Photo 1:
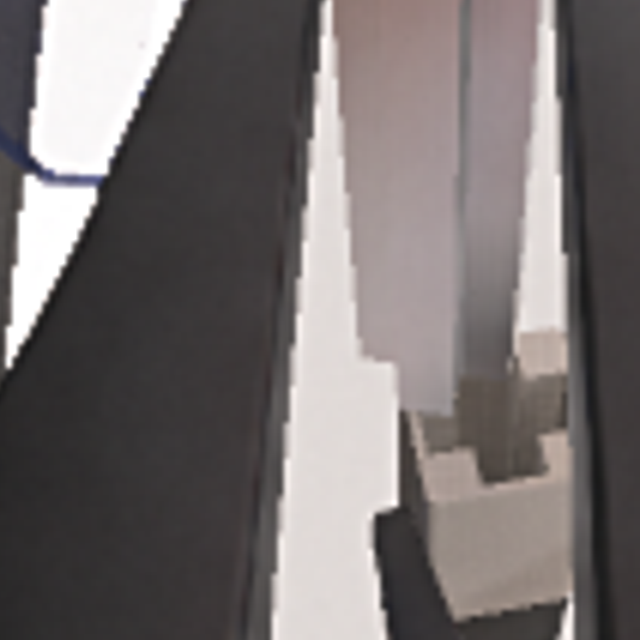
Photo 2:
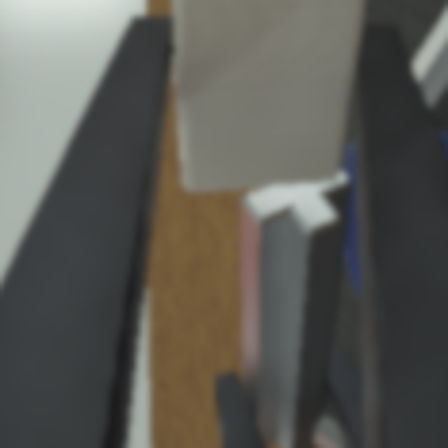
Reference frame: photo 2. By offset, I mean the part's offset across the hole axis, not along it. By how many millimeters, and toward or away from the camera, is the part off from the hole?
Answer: 3 mm away from the camera.
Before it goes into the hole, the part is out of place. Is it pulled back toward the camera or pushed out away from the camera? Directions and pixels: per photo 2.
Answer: Pushed out
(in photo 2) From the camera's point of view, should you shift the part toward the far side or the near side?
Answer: The near side
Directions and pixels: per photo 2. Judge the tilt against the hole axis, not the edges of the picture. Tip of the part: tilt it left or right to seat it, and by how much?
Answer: Right by 2°
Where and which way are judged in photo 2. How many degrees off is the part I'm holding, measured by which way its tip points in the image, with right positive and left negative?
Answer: -2°
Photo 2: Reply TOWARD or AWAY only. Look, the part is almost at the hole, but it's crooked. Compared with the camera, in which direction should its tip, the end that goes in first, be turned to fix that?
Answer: TOWARD
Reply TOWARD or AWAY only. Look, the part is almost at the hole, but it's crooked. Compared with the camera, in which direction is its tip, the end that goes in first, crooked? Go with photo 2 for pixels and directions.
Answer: AWAY
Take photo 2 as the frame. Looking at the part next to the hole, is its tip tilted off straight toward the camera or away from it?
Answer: Its tip is tilted off away from the camera.
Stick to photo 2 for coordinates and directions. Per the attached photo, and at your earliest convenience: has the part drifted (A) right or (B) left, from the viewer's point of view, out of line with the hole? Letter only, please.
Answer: A
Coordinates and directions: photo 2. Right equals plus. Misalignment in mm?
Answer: 9 mm
